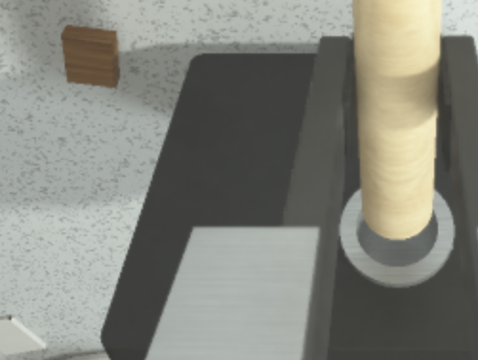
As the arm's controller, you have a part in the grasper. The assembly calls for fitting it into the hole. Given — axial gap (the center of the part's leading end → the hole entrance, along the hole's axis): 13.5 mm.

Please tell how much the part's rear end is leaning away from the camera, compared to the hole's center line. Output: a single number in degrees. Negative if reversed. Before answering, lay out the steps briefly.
If it were straight, the part would be seen about 33° from end-on
It's seen about 33° from end-on
Its rear end leans 33 - 33 = 0°
Answer: 0

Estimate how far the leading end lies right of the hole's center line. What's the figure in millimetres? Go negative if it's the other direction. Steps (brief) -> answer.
Leading end at (397, 205), hole at (396, 226)
Gap along the axis ≈ 13.5 mm
Pushed straight in, it lands at (397, 237)
Its miss has a component of 0.2 px right
Scale that way ≈ 3.94 px/mm
Offset = 0.2 / 3.94 = 0.1 mm
Answer: 0.1

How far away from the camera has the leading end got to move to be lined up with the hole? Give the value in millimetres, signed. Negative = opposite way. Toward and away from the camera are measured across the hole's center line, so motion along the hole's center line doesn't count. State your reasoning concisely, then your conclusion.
Leading end at (397, 205), hole at (396, 226)
Gap along the axis ≈ 13.5 mm
Pushed straight in, it lands at (397, 237)
Its miss has a component of 11.3 px closer to the camera
Scale that way ≈ 3.74 px/mm
Offset = 11.3 / 3.74 = 3.0 mm
Answer: 3.0
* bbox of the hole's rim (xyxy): [355, 189, 438, 266]
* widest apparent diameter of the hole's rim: 82 px
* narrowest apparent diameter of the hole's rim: 77 px
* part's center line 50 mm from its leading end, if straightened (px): (395, 58)
